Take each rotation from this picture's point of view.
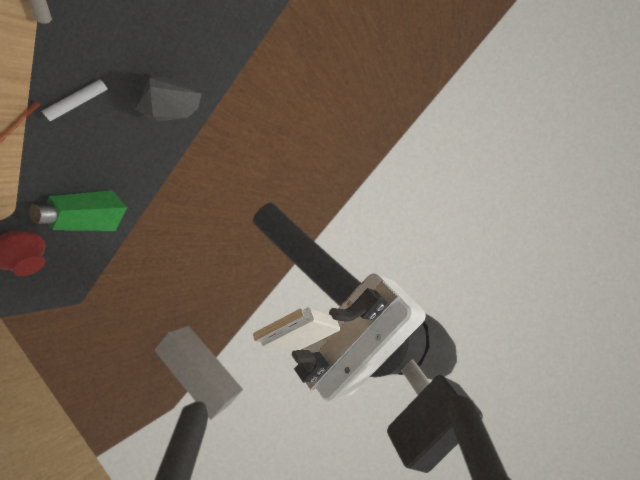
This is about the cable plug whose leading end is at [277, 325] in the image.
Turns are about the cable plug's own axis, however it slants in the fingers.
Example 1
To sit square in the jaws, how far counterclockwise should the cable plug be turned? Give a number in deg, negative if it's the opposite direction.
18.5
